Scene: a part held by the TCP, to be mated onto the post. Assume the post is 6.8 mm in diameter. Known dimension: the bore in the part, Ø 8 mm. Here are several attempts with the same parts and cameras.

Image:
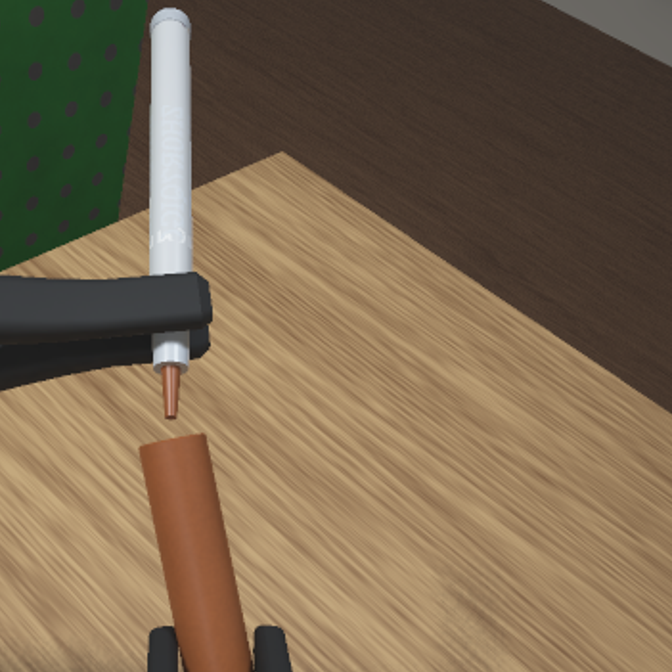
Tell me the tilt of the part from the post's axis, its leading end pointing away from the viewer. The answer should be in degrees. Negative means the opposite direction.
-17

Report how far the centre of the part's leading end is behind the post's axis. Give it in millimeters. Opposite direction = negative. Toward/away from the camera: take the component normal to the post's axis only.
-1.6

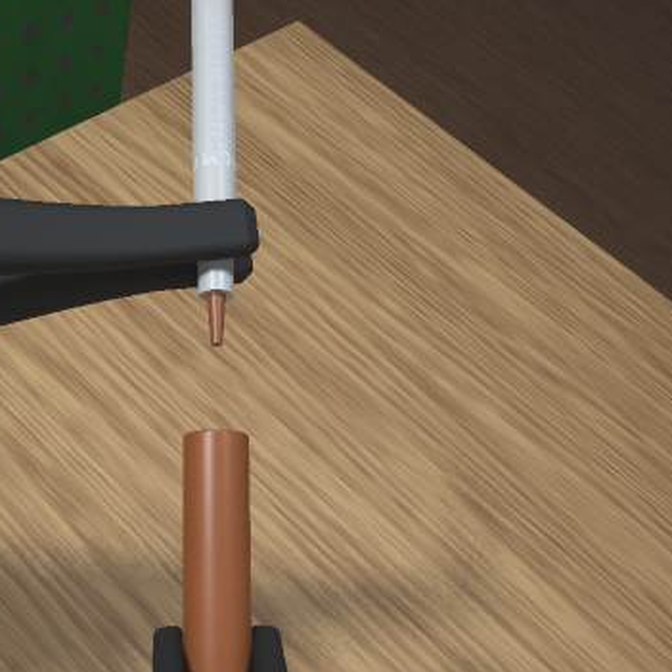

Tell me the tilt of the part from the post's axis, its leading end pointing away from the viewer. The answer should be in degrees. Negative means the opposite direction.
0

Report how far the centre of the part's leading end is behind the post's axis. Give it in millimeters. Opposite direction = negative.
0.0

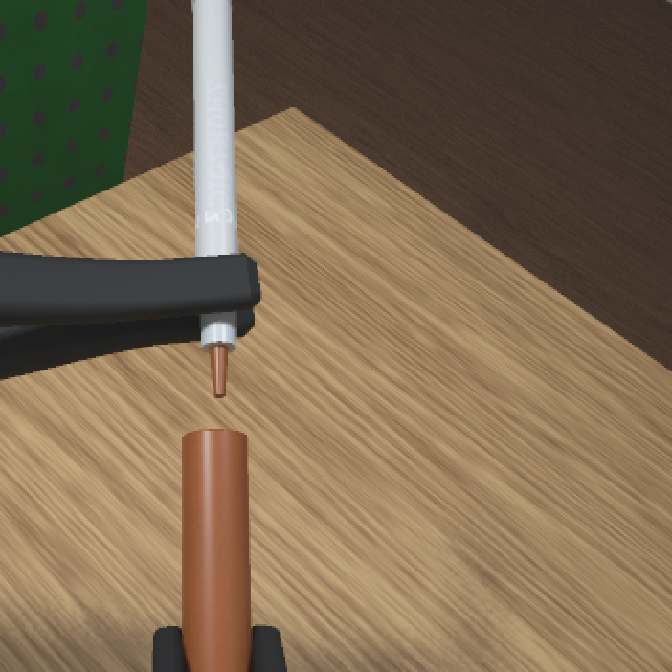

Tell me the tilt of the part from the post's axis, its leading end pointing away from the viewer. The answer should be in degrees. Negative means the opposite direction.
-4

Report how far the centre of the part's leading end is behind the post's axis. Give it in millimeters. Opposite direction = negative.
1.0

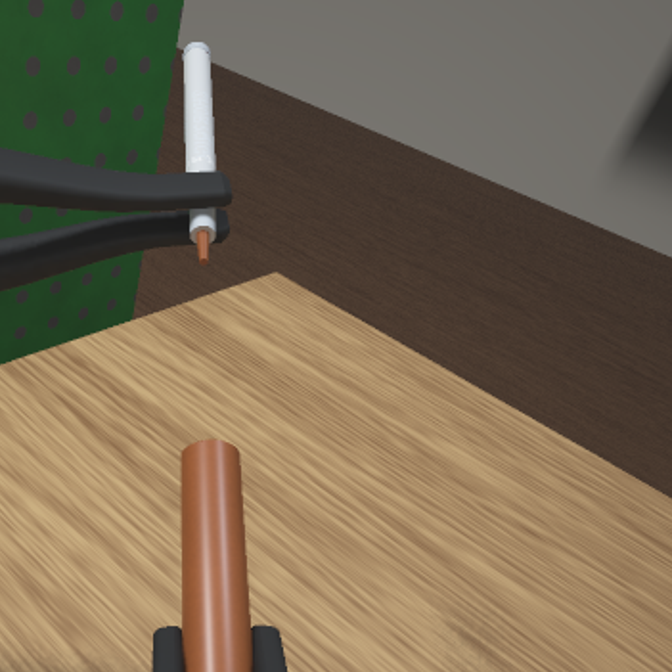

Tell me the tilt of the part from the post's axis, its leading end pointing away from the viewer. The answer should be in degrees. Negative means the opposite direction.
1

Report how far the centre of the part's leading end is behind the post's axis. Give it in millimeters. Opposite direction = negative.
-4.1

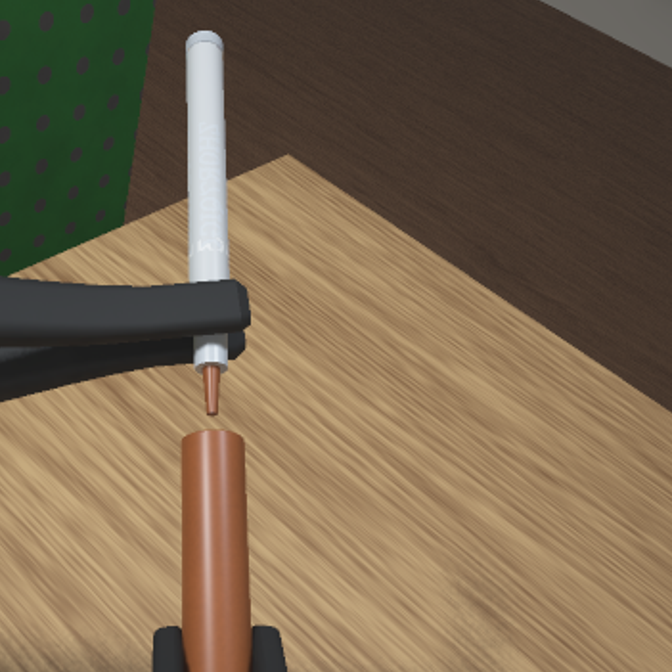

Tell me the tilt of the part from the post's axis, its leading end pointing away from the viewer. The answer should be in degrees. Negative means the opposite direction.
0

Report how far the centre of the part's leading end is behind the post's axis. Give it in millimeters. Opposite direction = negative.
0.0

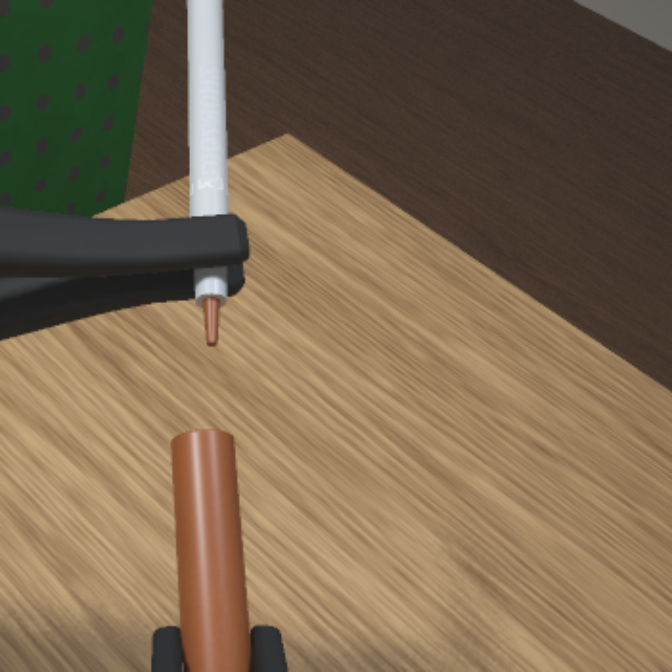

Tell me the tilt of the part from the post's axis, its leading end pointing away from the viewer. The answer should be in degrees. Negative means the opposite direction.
-1

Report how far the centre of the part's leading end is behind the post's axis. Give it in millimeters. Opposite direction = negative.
-1.6

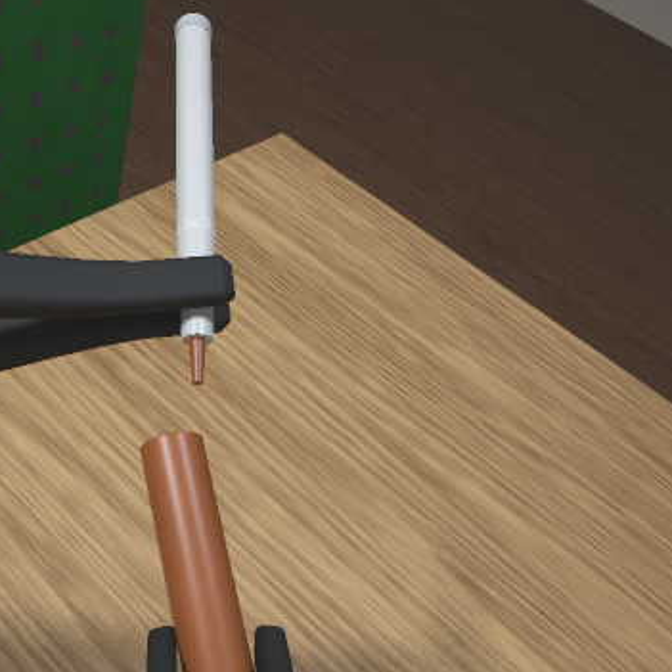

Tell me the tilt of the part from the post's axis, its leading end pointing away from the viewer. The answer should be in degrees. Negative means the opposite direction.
0

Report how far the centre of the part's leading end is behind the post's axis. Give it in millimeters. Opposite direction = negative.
-6.6

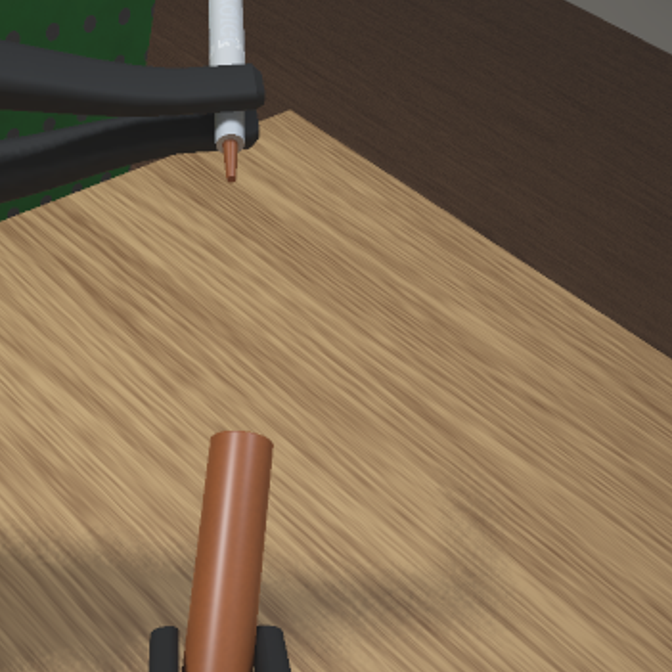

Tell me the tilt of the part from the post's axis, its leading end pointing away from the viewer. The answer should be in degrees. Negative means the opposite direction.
1

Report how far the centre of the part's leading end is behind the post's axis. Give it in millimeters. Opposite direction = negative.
-3.8
